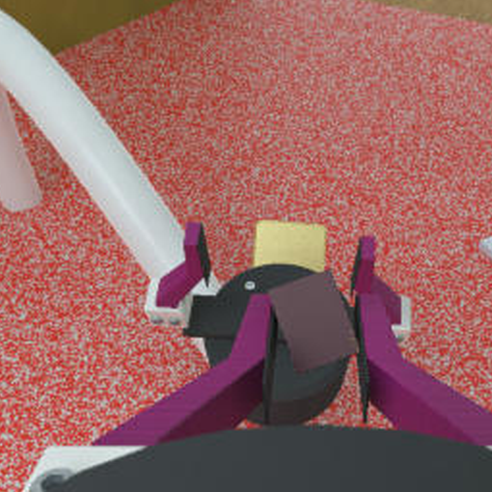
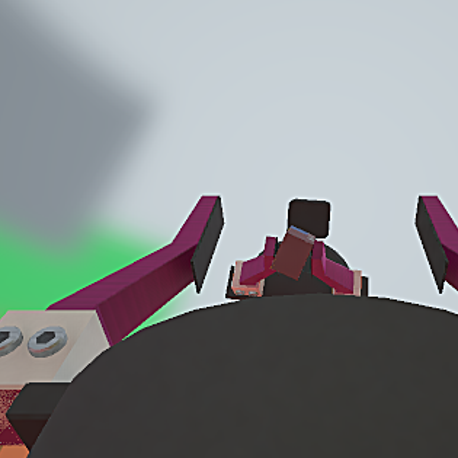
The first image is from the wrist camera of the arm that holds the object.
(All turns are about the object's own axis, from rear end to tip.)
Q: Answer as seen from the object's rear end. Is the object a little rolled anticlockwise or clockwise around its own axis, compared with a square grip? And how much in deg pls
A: 20° anticlockwise
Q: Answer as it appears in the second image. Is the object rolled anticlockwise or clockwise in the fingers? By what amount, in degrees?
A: 20° clockwise
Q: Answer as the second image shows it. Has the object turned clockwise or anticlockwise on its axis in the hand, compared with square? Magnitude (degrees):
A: 20° clockwise
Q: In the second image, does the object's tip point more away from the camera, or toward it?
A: Toward
